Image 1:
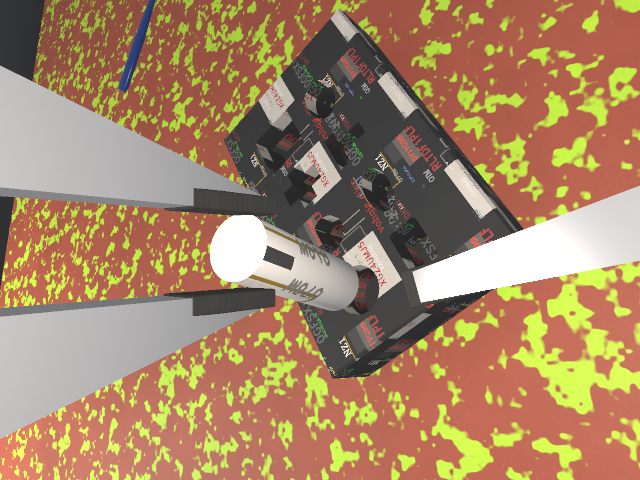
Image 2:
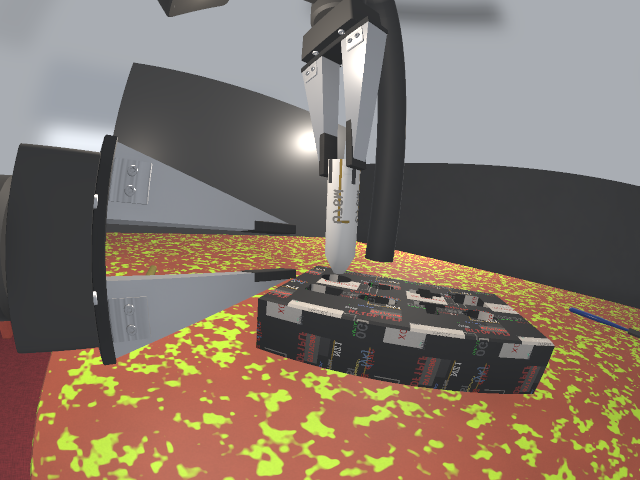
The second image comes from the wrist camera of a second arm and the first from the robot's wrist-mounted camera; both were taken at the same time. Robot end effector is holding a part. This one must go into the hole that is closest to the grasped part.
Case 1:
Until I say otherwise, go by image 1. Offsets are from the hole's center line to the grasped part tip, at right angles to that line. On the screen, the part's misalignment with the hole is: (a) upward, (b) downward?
(b) downward

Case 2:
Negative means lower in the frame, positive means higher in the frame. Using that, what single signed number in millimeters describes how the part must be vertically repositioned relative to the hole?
+0.9 mm

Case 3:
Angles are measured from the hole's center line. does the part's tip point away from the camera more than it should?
yes

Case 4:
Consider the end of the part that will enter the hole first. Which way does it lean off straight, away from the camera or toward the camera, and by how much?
Away from the camera, 8°

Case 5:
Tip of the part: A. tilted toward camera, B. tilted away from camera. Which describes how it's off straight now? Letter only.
B

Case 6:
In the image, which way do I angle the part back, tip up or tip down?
Tip up

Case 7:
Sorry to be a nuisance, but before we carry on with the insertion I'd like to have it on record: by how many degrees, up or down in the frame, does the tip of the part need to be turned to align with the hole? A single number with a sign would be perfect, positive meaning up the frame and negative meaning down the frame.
+5°

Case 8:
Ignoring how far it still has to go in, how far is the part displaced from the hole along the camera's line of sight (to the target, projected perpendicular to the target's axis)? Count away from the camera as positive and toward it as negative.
+2.0 mm

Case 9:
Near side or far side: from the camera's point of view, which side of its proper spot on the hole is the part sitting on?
Far side
